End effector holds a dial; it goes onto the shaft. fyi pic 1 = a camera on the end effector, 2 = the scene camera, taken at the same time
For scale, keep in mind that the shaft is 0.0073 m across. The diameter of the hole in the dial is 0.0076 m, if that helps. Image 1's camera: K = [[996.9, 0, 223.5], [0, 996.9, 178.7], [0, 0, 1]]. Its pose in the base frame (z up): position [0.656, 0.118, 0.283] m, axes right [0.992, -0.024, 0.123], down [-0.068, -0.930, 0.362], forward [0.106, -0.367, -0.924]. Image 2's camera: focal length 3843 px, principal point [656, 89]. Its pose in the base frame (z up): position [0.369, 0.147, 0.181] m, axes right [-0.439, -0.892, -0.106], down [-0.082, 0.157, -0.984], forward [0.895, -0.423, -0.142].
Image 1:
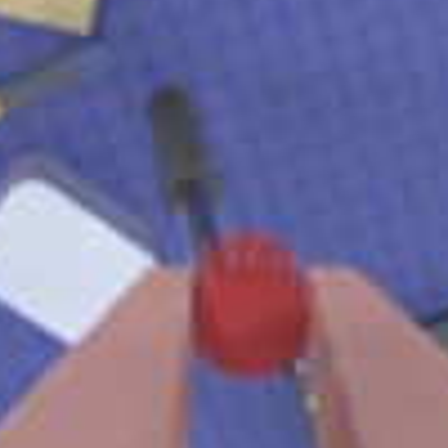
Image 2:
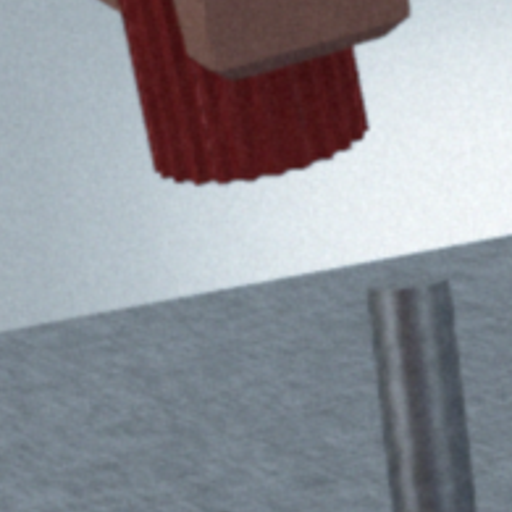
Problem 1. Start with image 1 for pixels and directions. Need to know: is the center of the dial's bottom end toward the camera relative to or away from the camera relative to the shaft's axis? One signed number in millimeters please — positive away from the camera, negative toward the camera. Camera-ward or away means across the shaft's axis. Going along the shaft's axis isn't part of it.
-9.2

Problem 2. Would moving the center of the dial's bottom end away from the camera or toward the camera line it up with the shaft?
Away

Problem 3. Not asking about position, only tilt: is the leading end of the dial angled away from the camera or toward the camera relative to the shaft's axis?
Away

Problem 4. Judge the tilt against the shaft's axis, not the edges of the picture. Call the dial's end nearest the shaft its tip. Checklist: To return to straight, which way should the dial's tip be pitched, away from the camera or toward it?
The tip should be pitched 8° toward the camera.

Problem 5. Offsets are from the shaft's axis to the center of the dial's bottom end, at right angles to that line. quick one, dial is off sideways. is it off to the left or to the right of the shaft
to the right

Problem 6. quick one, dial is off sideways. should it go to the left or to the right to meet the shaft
to the left

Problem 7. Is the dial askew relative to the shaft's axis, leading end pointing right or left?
Right
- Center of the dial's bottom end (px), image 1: [246, 282]
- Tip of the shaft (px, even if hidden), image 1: [217, 301]
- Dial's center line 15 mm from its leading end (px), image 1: [249, 316]
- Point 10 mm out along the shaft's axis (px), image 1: [224, 327]
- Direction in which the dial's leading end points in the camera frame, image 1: [0.00, -0.25, 0.97]
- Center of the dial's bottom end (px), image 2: [261, 146]
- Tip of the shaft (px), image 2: [407, 280]
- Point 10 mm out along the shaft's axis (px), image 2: [394, 166]
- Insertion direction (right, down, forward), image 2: [0.11, 0.98, 0.14]
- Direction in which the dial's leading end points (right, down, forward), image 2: [0.16, 0.94, 0.30]
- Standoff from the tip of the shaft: 13.1 mm
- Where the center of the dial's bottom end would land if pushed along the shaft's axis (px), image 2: [280, 296]
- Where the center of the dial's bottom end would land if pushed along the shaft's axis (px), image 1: [236, 249]

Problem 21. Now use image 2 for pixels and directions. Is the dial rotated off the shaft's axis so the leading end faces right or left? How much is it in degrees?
Right, 4°

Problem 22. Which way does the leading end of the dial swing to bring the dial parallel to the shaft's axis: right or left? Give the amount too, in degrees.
Left, 4°
